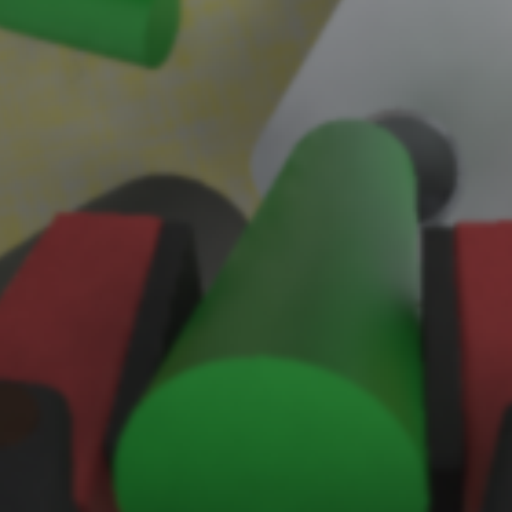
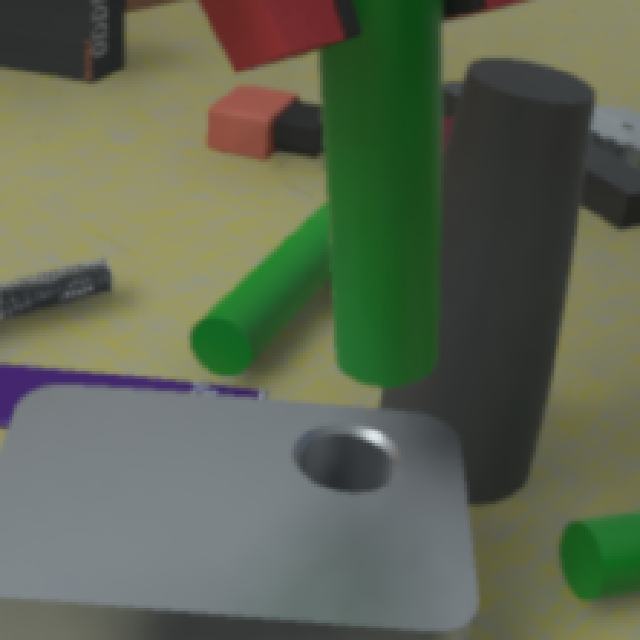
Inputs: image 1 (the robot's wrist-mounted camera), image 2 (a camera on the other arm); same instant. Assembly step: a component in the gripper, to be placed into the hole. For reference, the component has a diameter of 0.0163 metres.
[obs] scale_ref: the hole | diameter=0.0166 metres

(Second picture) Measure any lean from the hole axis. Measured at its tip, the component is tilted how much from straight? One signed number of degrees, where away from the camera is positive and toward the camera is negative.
+6°
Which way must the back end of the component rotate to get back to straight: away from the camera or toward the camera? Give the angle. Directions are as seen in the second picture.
Away from the camera, 6°
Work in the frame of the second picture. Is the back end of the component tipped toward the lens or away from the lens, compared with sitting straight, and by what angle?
Toward the lens, 6°
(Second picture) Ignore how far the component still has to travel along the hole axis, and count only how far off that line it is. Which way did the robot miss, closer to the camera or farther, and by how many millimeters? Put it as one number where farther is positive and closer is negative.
-1.0 mm
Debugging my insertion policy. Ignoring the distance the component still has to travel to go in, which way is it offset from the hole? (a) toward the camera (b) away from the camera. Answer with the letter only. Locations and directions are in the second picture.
a
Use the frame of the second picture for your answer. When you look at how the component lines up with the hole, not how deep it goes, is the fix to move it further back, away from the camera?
Yes
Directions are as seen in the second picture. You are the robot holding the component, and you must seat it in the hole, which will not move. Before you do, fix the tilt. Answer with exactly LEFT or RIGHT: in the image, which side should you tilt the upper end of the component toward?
RIGHT
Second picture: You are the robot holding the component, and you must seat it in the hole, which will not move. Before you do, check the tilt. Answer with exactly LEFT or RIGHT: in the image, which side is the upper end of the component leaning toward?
LEFT
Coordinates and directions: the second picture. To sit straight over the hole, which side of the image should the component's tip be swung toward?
Left
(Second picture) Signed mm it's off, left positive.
-3.8 mm
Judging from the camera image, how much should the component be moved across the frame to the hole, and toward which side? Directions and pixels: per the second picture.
3.8 mm toward the left
